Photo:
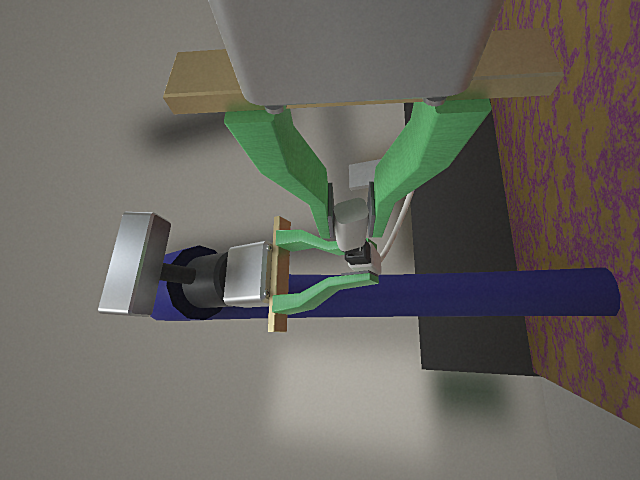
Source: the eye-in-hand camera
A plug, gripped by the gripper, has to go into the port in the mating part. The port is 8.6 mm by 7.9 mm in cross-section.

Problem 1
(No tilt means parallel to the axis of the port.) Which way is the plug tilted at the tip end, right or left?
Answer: Left

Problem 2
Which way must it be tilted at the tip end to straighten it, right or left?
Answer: right

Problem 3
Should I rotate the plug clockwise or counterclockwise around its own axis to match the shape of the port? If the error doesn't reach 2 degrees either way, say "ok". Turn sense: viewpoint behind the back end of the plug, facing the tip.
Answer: clockwise

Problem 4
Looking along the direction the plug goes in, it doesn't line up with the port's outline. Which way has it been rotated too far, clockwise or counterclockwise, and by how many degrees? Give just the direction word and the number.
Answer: counterclockwise 16

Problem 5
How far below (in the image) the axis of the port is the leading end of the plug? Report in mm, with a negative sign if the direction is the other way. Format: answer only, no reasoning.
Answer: -0.3

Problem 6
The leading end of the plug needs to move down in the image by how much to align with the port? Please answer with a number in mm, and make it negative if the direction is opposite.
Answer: 0.3

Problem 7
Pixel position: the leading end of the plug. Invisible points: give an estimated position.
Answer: (350, 247)

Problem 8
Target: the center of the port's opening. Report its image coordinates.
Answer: (354, 248)

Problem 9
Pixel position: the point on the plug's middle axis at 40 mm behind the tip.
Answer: (351, 219)

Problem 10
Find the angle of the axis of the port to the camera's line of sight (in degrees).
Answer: 21 degrees

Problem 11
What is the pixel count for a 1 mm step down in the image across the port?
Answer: 1.7

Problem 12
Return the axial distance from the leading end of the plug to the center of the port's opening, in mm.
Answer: 3.2 mm

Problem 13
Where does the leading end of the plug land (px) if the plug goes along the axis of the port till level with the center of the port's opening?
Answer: (351, 248)
